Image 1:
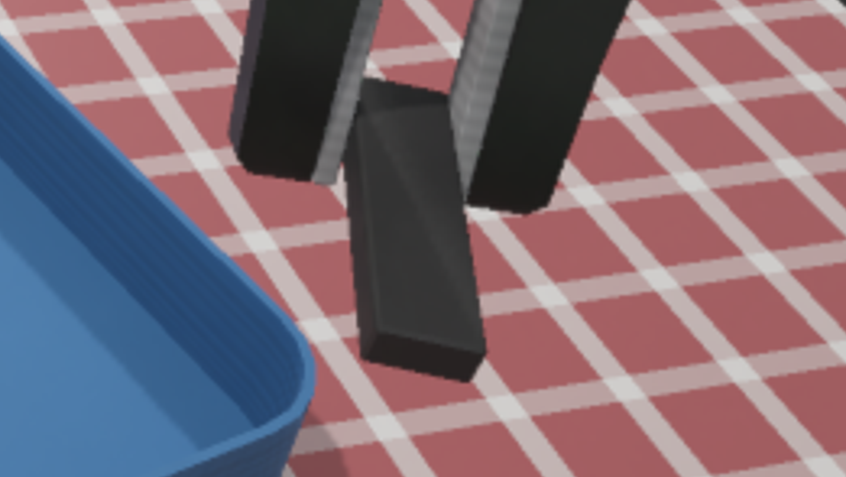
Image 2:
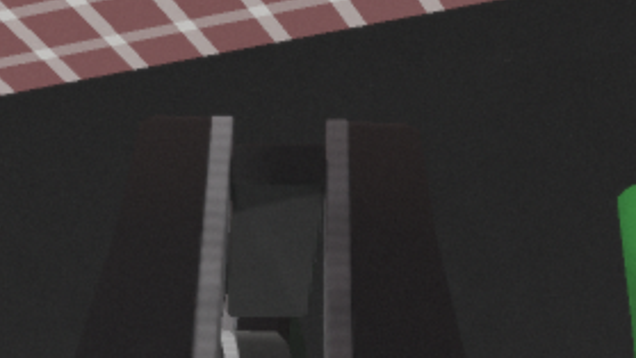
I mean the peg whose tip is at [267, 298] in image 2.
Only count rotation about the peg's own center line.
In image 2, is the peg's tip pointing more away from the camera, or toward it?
Away

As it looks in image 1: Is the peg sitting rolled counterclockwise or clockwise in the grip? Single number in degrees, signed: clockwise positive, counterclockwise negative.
3
